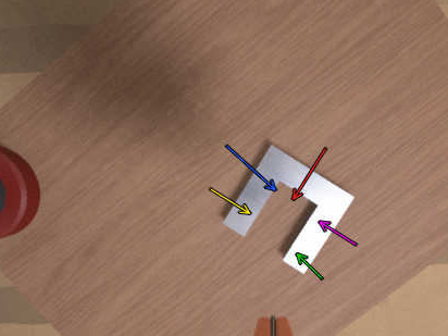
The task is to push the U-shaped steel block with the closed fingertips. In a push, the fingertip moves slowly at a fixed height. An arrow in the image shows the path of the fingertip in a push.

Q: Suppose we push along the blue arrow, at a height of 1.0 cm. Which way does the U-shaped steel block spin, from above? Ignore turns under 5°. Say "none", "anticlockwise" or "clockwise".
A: none
